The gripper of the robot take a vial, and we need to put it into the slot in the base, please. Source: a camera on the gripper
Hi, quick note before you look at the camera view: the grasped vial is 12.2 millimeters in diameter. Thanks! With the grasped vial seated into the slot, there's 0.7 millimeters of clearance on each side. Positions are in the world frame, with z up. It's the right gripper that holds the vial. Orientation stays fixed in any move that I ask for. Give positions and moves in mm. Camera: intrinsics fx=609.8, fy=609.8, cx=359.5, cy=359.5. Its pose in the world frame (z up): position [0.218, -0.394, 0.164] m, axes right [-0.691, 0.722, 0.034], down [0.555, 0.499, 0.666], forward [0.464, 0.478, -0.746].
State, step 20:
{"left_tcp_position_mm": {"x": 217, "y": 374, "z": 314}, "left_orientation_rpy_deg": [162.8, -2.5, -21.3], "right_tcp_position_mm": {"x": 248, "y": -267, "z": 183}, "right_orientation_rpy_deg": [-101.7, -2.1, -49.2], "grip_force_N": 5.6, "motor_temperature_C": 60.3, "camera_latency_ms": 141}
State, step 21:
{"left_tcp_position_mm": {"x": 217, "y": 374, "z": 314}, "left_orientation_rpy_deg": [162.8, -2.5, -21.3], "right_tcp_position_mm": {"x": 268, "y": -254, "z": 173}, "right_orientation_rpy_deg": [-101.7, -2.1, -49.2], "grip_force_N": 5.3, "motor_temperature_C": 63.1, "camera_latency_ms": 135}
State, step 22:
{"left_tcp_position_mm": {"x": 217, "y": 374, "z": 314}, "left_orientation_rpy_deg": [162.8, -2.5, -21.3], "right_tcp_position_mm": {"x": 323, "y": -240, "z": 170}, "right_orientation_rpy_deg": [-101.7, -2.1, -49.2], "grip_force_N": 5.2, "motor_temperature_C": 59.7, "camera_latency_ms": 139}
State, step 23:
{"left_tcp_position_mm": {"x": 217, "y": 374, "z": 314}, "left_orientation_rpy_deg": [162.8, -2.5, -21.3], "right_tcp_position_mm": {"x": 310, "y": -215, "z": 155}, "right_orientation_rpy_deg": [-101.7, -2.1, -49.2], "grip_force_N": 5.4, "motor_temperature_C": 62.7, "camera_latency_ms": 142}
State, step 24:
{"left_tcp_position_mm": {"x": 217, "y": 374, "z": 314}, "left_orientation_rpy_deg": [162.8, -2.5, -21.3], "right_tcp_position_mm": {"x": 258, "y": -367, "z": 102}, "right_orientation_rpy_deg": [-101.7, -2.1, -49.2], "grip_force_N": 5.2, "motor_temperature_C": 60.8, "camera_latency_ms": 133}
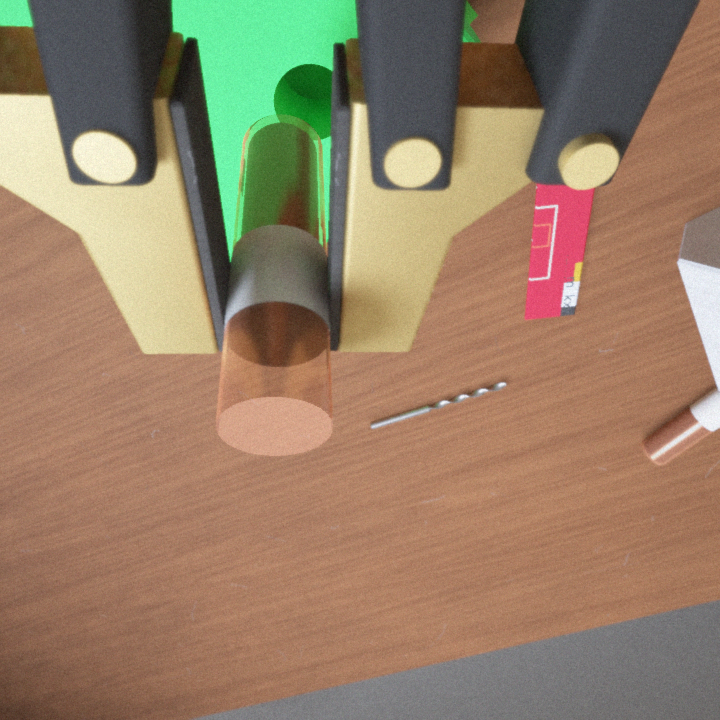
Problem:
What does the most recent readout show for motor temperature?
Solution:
60.8 C
